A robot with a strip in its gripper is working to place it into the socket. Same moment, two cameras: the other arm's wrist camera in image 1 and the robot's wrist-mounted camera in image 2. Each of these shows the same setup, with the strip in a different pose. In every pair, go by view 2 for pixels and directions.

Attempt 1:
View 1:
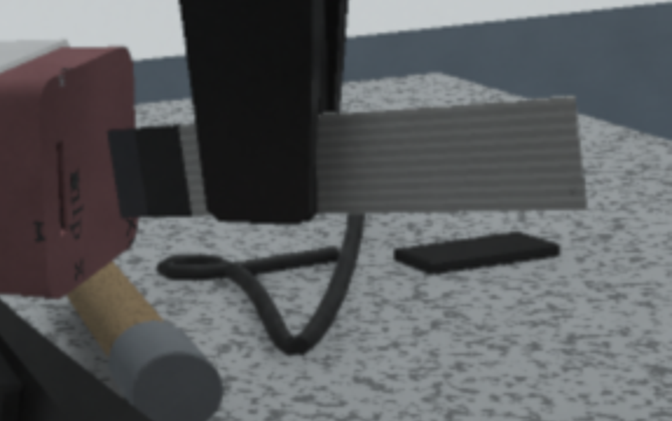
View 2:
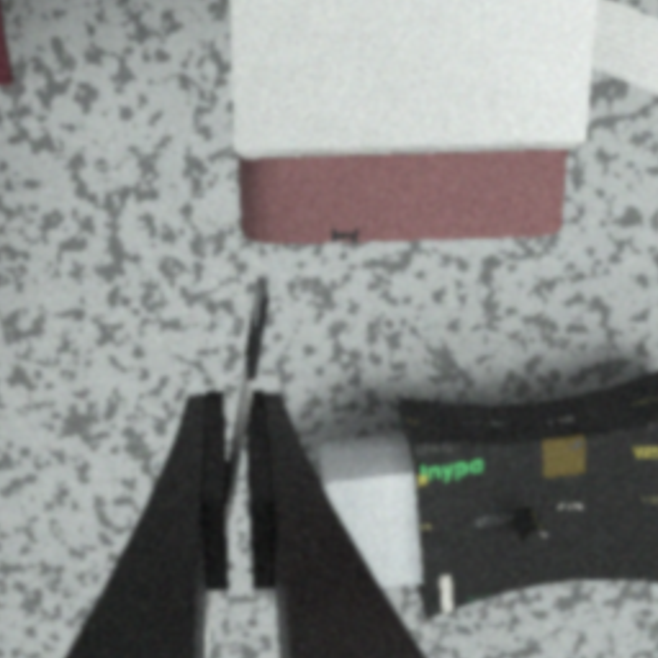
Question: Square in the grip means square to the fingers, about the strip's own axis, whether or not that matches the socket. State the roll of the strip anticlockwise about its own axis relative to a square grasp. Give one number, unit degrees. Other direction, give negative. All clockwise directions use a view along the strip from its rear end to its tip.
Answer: -1
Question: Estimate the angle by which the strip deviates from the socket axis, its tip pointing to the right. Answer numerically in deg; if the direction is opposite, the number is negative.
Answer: +10
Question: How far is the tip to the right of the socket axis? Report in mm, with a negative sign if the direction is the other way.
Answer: -3.7
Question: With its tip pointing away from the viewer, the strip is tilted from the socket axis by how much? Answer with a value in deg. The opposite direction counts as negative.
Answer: +8

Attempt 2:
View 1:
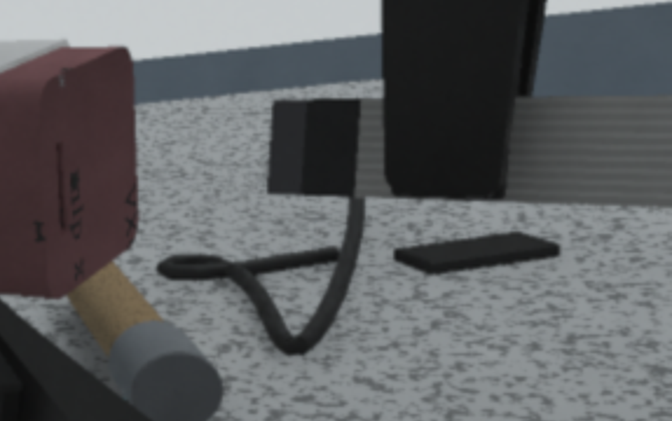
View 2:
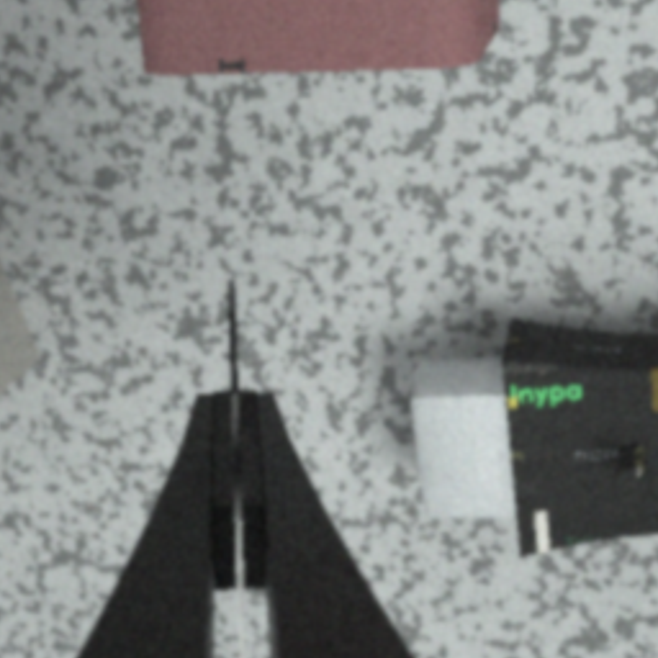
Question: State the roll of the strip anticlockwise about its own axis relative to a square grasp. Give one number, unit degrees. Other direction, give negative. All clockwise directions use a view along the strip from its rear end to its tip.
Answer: 0
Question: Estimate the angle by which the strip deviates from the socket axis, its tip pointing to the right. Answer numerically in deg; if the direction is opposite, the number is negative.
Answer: +3
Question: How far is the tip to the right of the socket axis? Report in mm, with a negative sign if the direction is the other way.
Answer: -2.3
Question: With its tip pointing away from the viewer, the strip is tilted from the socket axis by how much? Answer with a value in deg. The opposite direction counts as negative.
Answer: 0

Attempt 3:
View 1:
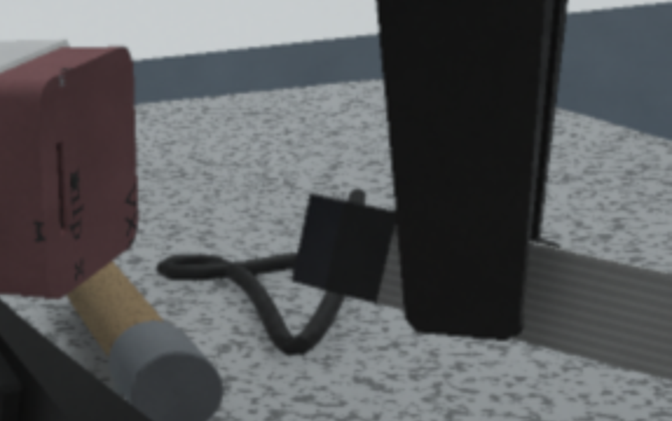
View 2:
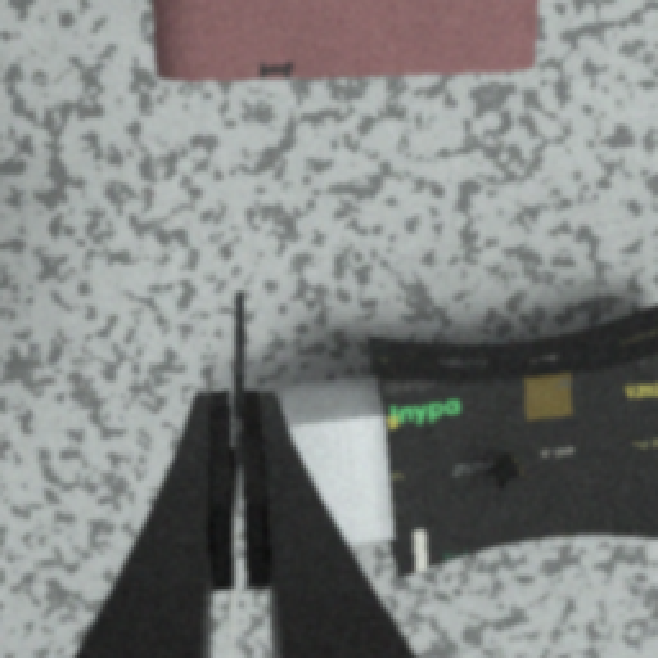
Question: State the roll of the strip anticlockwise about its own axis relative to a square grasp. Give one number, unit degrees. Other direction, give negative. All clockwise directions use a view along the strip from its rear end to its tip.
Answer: 0
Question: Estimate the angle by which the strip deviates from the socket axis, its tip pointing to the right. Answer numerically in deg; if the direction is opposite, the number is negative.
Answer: +3
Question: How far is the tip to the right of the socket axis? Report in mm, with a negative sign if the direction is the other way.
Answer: +1.0
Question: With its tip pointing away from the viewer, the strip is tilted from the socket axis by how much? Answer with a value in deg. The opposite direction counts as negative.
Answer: -11

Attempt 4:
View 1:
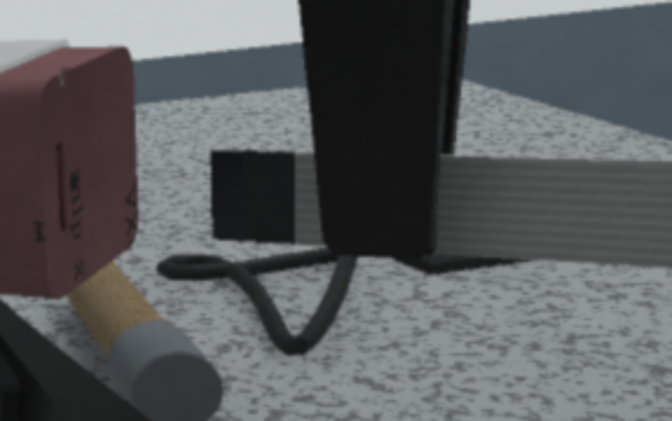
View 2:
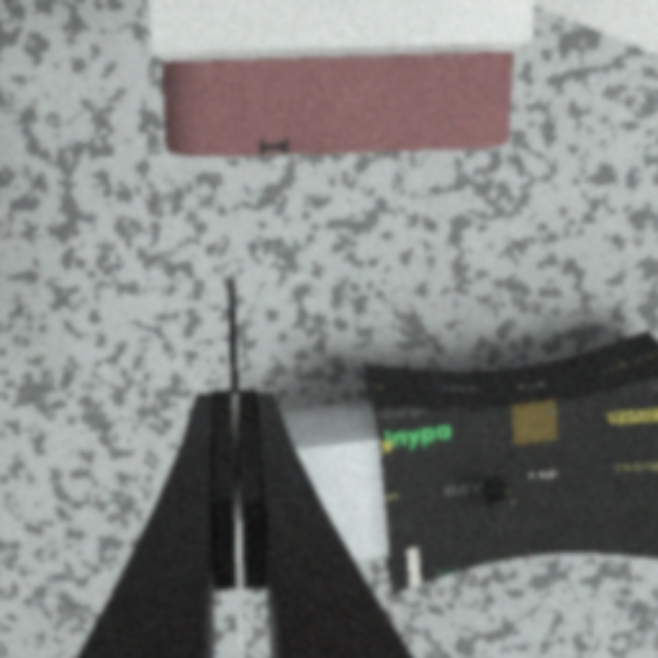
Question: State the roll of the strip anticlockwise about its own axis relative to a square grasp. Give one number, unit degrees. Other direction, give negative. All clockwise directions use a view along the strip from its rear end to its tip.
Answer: 0
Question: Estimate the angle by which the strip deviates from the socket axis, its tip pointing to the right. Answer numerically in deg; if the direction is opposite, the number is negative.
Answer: 0
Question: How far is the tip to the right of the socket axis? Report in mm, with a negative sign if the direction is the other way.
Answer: 0.0
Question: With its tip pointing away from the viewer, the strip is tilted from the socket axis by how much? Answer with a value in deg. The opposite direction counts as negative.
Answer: 0

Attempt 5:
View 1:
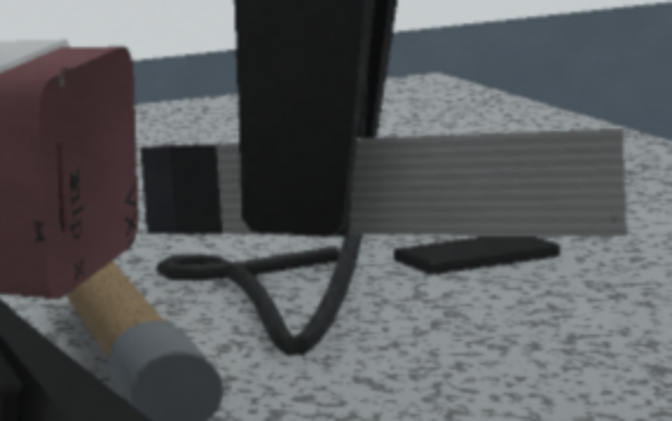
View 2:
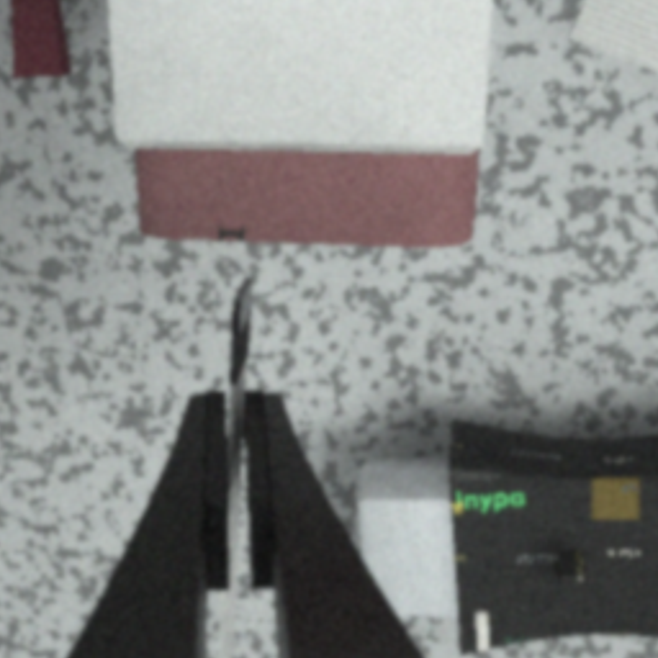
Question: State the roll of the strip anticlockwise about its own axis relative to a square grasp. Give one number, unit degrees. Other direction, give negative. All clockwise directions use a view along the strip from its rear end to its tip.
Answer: +8
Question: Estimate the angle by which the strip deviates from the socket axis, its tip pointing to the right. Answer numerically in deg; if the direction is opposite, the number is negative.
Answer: +4
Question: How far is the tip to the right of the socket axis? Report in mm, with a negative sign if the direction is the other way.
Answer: +2.3
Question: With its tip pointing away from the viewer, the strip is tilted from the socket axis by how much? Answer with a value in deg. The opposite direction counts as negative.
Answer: +4

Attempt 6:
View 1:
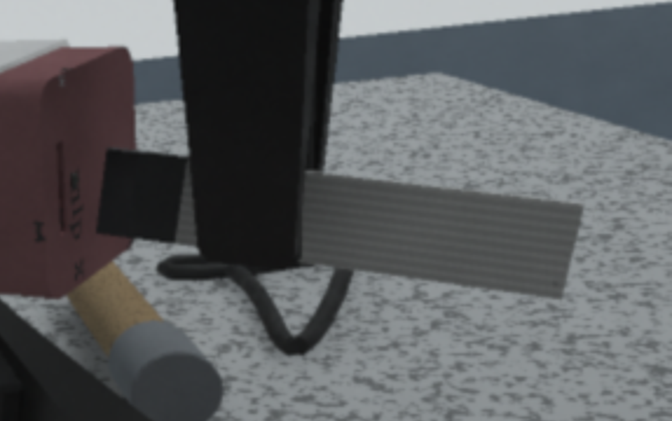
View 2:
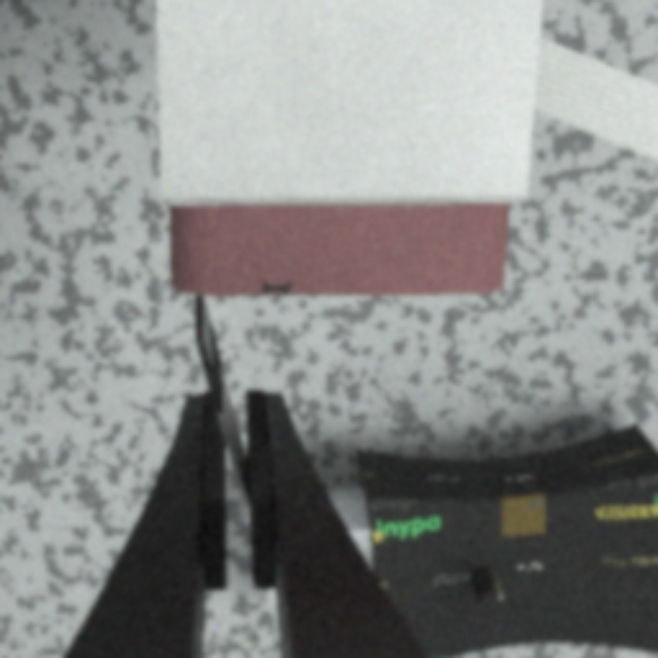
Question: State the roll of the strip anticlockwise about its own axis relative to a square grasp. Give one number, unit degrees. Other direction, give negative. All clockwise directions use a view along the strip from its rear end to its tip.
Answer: -1
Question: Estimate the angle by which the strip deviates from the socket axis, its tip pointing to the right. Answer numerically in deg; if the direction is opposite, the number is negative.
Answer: -13
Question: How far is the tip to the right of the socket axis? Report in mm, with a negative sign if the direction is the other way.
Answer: -3.6
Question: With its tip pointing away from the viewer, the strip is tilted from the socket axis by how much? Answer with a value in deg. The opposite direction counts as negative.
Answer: -9
